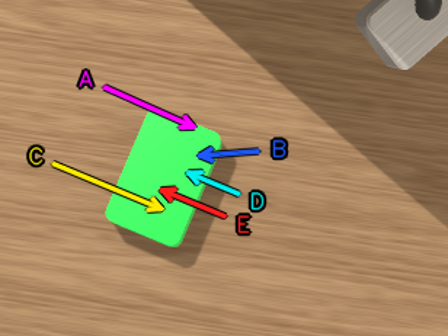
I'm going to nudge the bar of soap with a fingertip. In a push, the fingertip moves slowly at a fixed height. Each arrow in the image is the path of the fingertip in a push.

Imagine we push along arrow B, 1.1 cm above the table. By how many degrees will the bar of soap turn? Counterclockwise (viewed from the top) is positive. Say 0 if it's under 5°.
15

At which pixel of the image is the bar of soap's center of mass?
(164, 178)

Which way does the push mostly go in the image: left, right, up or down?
left

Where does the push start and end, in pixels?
From (257, 151) to (200, 155)
